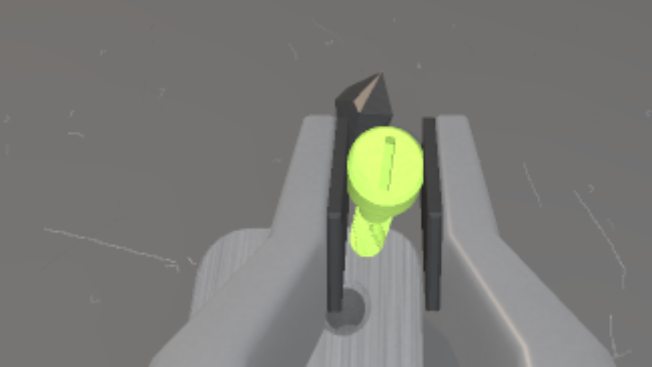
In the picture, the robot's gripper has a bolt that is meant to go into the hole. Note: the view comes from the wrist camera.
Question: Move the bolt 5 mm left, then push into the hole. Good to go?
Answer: No. Tilt the bolt's tail end 6° left and 7° away from the camera, pivoting on its bottom. Then make that move, and slide it straight in.
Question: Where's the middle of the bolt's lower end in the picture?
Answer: [367, 239]
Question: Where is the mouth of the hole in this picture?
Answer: [344, 306]
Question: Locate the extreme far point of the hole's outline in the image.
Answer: [343, 285]
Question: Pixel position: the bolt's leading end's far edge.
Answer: [365, 220]
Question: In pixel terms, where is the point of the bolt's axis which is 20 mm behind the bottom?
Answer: [379, 192]
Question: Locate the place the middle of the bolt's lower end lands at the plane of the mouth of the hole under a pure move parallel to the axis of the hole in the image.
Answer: [370, 304]
